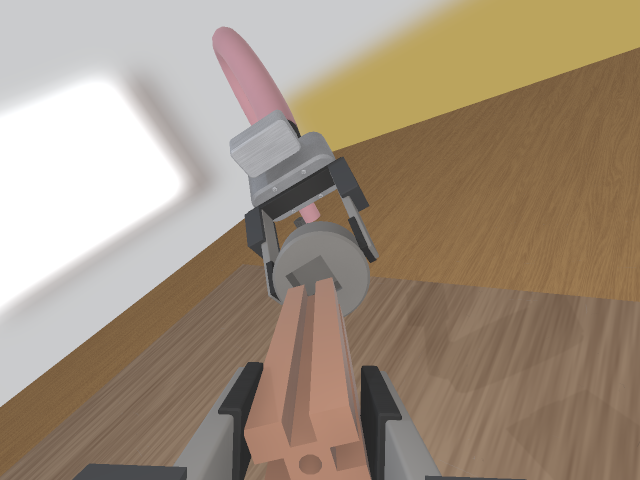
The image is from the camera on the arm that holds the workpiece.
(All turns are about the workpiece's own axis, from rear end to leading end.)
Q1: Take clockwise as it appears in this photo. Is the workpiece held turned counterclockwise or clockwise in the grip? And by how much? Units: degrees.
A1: Counterclockwise, 17°
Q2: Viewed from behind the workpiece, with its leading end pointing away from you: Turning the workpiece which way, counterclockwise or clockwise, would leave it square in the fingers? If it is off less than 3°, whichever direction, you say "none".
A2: Clockwise
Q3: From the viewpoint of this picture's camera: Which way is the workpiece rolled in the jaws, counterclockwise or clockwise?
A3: Counterclockwise
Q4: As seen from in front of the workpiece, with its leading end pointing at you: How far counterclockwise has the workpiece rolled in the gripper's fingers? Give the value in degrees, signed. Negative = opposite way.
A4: -17
